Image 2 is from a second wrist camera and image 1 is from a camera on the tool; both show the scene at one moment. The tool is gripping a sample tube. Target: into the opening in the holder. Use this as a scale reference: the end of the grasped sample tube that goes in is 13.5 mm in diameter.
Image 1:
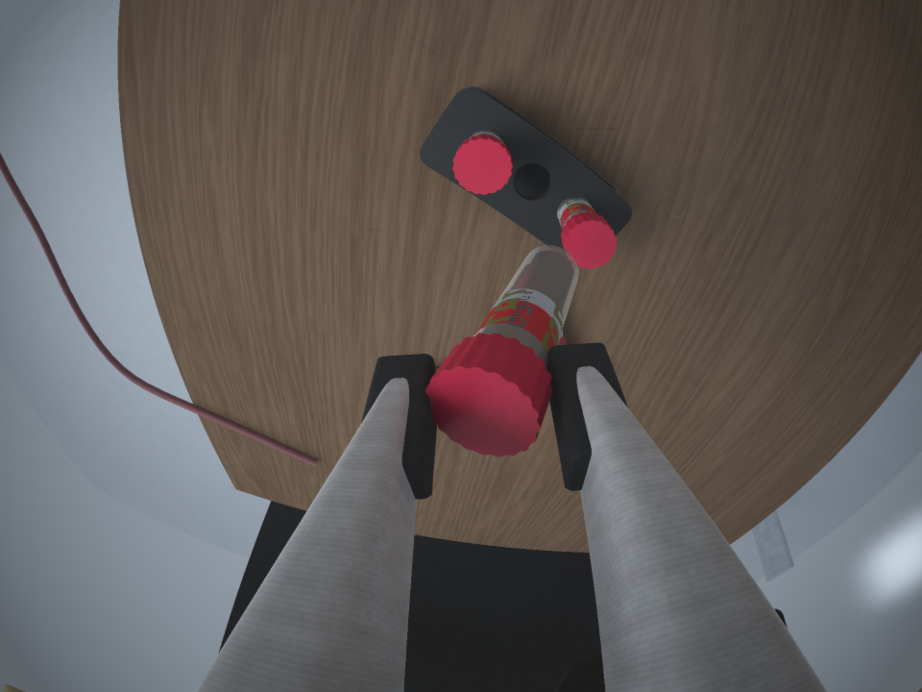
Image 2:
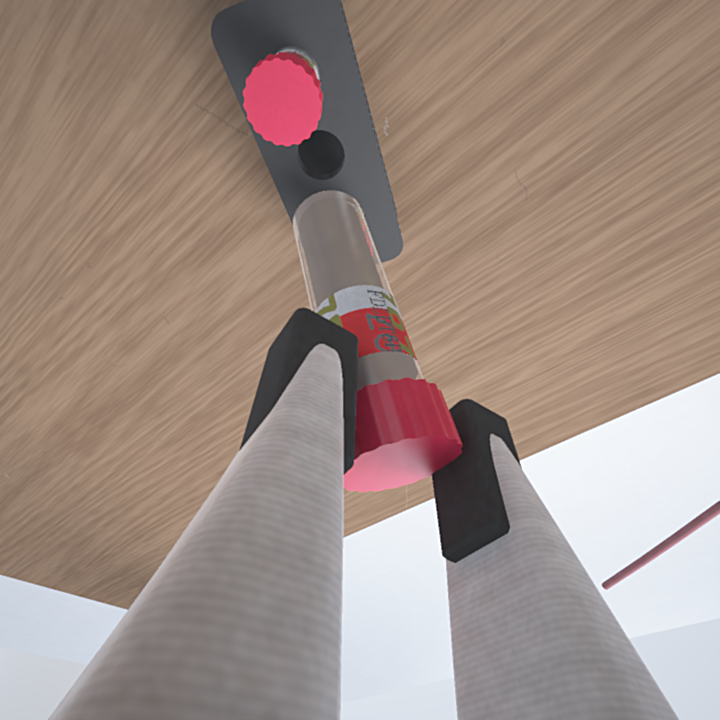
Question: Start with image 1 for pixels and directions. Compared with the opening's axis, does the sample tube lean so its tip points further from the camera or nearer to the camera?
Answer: further
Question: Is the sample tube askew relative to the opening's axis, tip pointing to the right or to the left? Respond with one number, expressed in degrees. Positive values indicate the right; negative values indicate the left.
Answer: 15
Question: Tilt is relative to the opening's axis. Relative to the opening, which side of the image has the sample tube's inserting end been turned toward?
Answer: Right
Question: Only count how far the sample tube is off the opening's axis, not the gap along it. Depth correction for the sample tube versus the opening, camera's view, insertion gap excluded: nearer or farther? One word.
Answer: nearer
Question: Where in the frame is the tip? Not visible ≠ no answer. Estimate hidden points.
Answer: (551, 269)
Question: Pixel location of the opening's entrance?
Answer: (532, 182)
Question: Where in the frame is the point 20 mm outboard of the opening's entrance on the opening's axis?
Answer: (537, 198)
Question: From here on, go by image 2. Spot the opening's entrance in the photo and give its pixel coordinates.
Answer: (321, 155)
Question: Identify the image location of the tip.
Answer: (327, 218)
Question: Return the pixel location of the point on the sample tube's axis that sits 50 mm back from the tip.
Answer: (398, 461)
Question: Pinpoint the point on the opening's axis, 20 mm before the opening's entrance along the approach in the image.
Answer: (318, 181)
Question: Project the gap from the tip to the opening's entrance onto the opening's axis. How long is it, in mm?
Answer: 55 mm
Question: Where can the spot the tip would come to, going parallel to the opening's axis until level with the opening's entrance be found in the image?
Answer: (332, 134)
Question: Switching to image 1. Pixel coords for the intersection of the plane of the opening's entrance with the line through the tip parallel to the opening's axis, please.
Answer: (533, 200)
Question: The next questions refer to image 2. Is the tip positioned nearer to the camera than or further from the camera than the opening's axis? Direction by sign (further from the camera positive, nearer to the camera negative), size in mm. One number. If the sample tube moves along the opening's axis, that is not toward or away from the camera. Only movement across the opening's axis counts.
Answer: -6
